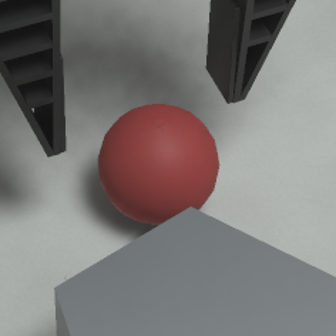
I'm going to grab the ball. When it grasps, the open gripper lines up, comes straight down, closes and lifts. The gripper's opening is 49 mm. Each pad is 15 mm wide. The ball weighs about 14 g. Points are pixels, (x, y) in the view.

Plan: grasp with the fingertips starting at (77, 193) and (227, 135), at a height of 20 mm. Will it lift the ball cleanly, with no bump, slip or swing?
Yes
